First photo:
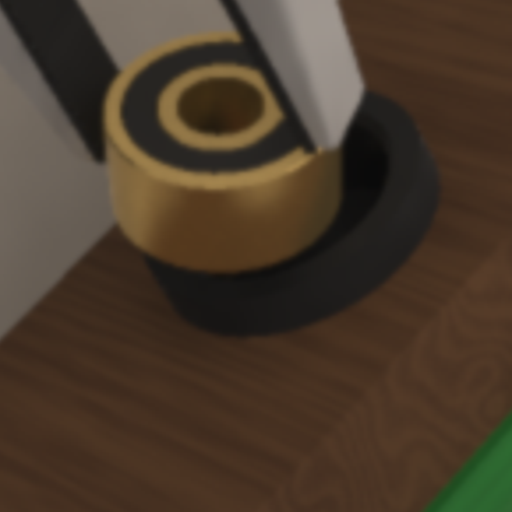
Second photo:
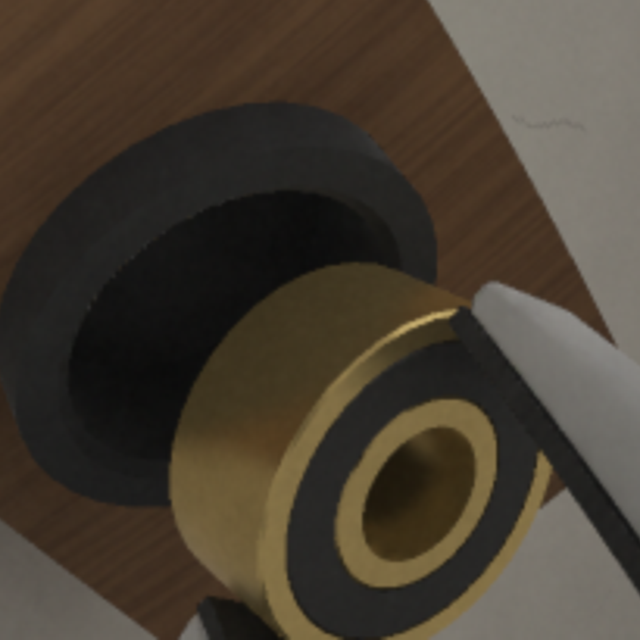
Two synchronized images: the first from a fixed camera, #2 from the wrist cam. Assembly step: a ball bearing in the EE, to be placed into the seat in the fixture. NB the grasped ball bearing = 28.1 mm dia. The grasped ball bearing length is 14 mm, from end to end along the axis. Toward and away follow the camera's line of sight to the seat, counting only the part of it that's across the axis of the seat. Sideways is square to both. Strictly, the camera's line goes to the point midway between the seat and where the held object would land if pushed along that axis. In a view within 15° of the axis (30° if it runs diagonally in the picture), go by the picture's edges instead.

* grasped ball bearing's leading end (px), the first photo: (225, 190)
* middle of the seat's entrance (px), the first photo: (278, 190)
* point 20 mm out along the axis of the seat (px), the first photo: (212, 74)
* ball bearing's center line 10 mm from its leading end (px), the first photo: (222, 129)
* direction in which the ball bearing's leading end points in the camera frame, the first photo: [0.09, 0.73, 0.67]
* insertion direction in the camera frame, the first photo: [0.44, 0.71, 0.54]
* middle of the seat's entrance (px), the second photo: (236, 344)
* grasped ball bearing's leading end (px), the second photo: (320, 431)
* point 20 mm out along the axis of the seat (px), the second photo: (334, 519)
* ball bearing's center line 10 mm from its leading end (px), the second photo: (391, 476)
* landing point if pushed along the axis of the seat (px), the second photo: (286, 373)
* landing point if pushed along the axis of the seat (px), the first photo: (249, 231)

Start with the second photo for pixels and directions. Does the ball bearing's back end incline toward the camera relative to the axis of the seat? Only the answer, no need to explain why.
yes

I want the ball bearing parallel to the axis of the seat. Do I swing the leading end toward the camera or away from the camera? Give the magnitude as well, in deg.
15 degrees toward

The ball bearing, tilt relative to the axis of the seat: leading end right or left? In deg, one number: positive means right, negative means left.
-16

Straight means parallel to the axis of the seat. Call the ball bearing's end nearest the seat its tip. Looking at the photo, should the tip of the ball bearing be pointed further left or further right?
It should be pointed further right.

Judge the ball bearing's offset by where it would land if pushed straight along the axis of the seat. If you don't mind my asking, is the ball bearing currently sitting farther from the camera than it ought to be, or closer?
farther

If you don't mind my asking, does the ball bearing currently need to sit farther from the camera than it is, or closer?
closer

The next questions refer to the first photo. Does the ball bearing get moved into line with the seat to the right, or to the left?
right

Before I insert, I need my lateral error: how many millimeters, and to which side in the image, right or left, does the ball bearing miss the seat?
5.6 mm, left

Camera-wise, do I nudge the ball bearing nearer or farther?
farther

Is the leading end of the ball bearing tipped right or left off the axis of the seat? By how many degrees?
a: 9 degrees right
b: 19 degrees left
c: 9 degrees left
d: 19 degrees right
b

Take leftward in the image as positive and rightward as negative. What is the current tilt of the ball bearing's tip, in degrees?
19°
